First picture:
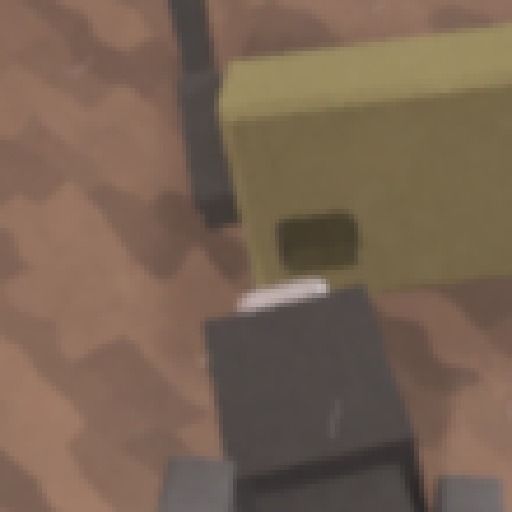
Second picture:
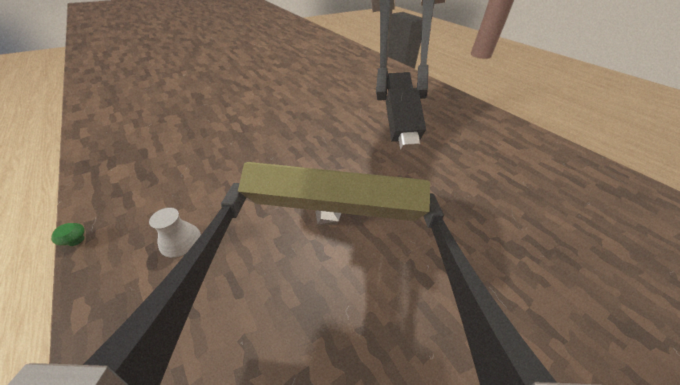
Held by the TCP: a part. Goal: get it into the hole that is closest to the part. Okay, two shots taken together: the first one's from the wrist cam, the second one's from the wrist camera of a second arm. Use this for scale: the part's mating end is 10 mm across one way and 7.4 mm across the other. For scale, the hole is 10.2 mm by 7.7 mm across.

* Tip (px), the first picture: [285, 314]
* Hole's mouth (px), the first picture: [318, 243]
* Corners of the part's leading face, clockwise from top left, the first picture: [235, 297], [322, 276], [334, 331], [250, 351]
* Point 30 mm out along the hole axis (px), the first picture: [304, 372]
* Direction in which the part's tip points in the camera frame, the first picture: [-0.18, -0.60, 0.78]
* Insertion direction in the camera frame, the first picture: [0.01, -0.60, 0.80]
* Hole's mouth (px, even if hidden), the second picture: [403, 188]
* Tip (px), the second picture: [410, 147]
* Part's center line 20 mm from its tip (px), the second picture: [404, 116]
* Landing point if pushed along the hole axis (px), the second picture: [408, 186]
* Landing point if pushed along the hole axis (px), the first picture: [298, 219]

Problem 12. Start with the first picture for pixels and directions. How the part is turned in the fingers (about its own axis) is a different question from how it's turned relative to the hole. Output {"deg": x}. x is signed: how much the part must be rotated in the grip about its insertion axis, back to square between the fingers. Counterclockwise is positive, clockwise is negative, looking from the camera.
{"deg": -14}

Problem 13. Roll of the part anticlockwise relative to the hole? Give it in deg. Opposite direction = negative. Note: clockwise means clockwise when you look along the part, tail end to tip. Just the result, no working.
1

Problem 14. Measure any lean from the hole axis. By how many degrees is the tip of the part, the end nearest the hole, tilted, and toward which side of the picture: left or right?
11° to the left

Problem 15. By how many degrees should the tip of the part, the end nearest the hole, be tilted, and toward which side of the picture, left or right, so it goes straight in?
11° to the right

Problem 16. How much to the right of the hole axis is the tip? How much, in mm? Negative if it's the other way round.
-2.8

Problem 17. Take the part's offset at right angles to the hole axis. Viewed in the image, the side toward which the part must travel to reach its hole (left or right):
Right
